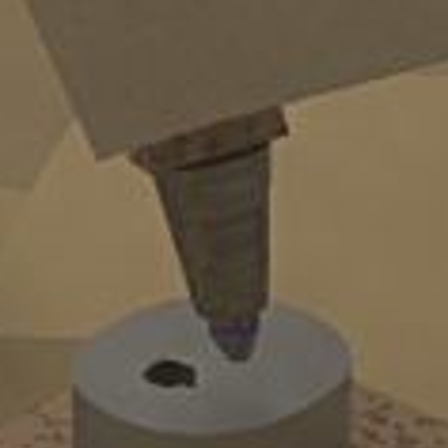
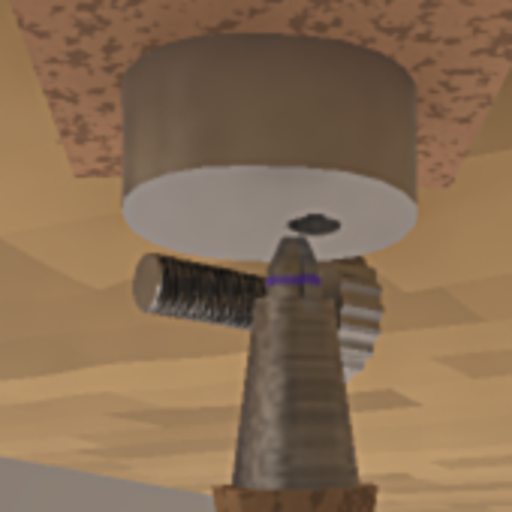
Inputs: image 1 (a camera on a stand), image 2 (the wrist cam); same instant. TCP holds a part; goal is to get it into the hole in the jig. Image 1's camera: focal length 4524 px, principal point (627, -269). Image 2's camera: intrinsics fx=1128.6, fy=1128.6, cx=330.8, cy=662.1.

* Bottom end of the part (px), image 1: (239, 357)
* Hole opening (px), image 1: (169, 372)
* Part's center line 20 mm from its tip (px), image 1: (210, 159)
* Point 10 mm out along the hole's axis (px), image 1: (169, 279)
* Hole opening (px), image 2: (314, 226)
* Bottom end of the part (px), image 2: (294, 238)
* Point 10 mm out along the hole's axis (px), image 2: (314, 335)
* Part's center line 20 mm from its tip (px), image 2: (295, 470)
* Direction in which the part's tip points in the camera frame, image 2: [0.00, -0.98, -0.22]
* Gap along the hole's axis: 3.3 mm
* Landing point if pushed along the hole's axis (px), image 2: (293, 198)
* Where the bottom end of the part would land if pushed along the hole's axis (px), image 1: (239, 388)

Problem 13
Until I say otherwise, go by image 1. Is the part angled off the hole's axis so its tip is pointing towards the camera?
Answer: Yes

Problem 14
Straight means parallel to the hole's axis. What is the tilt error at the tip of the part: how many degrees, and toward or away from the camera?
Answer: 6.5° toward the camera

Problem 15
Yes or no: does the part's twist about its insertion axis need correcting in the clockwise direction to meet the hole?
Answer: No

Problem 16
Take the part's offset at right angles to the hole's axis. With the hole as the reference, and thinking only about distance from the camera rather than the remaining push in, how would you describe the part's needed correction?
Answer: Further from the camera

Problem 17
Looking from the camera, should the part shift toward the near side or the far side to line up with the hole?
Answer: Far side
